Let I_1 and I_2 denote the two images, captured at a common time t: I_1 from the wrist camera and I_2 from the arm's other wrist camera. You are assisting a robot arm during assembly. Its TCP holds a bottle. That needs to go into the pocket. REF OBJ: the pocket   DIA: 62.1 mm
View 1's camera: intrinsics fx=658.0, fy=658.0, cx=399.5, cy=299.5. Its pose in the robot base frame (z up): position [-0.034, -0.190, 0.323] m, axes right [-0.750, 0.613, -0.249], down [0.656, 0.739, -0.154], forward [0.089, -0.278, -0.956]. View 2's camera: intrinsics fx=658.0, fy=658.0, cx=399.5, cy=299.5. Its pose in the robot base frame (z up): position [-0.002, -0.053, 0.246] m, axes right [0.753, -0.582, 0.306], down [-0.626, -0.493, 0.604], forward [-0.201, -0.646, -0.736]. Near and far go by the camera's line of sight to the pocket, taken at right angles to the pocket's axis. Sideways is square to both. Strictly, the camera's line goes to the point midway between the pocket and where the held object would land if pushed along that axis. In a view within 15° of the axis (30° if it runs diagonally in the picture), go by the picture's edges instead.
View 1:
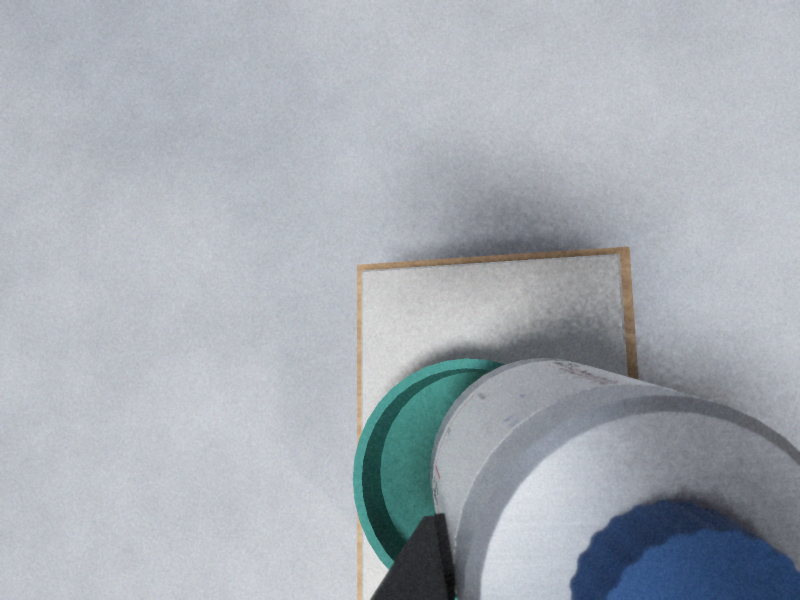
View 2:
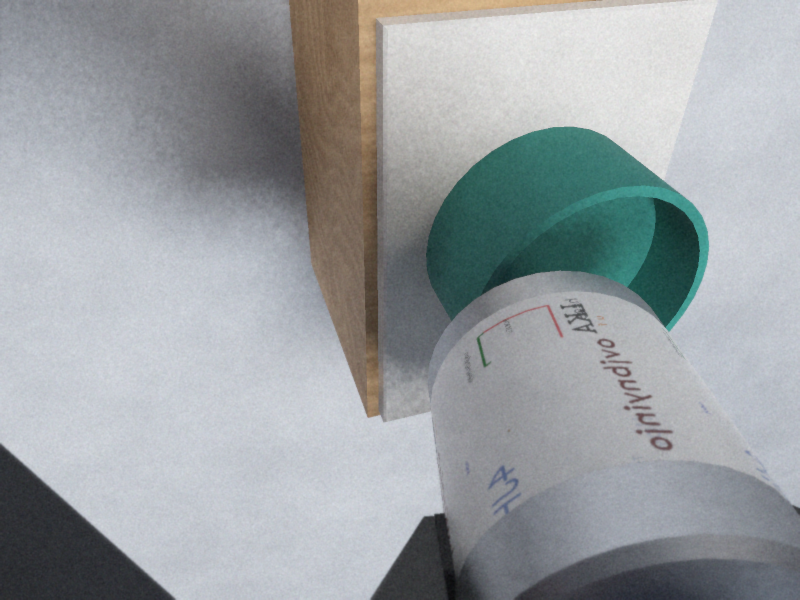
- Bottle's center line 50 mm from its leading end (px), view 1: (611, 542)
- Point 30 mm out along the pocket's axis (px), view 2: (661, 384)
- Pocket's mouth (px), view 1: (469, 481)
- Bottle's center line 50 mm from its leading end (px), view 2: (611, 545)
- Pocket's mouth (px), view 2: (592, 303)
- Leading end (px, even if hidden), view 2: (544, 371)
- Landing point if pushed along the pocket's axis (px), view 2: (517, 331)
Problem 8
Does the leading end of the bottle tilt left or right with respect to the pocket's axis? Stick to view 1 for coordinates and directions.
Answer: Left
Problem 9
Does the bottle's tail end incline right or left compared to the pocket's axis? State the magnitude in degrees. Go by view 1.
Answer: Right, 15.5°
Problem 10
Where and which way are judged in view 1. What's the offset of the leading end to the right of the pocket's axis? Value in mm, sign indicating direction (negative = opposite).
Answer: 21
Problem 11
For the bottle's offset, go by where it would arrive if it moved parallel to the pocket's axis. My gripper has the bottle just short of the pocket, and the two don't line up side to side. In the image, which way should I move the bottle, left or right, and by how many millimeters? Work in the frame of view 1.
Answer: Left, 21 mm
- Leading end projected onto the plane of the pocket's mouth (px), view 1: (544, 465)
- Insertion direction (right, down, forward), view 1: [0.25, 0.15, 0.96]
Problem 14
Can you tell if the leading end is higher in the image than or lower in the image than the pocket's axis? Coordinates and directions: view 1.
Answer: Higher
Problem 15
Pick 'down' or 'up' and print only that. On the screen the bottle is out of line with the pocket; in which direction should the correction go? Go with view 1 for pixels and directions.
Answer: down
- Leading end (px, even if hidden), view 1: (542, 470)
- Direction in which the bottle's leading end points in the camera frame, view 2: [-0.04, -0.51, 0.86]
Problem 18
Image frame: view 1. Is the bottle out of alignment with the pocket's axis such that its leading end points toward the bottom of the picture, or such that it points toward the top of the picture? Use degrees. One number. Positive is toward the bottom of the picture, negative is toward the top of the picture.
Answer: -8.5
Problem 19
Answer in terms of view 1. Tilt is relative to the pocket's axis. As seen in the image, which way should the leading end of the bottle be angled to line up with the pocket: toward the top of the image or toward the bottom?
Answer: bottom
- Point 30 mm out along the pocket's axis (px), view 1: (449, 495)
